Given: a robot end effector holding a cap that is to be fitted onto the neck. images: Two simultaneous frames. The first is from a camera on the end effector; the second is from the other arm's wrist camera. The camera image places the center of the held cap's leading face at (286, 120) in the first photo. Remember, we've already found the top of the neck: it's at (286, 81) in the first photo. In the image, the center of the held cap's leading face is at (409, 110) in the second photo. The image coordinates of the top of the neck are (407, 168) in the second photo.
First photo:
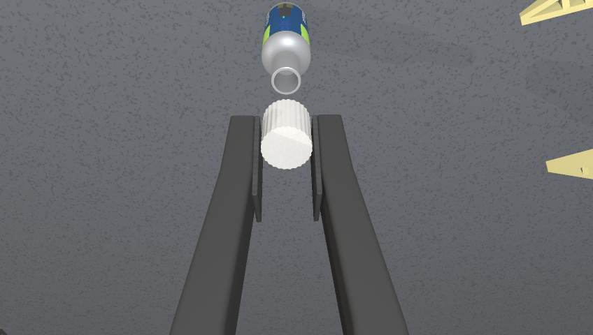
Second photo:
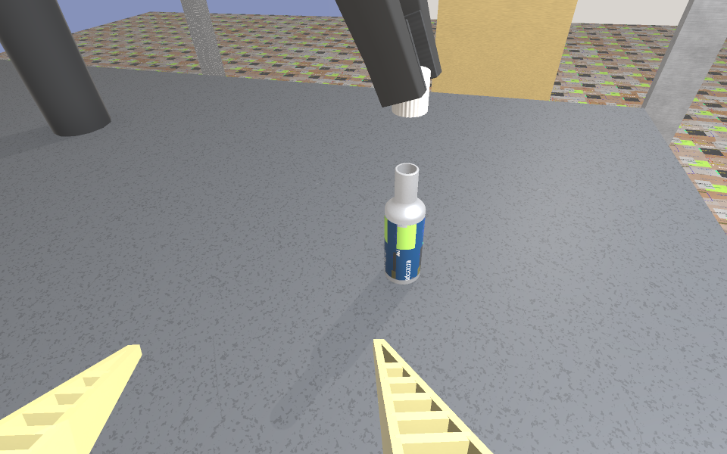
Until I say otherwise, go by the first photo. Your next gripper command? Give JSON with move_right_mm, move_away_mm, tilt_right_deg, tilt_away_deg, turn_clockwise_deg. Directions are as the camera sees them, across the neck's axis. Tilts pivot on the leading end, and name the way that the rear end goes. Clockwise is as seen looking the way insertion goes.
{"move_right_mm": -0.2, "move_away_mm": 0.0, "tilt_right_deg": 0, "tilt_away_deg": 0, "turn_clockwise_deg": 0}
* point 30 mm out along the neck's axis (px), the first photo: (286, 115)
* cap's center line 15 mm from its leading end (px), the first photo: (286, 142)
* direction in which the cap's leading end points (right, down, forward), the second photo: [0.03, 0.77, 0.64]
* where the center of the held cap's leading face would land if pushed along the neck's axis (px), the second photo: (406, 168)
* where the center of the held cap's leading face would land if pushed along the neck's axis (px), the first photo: (286, 81)
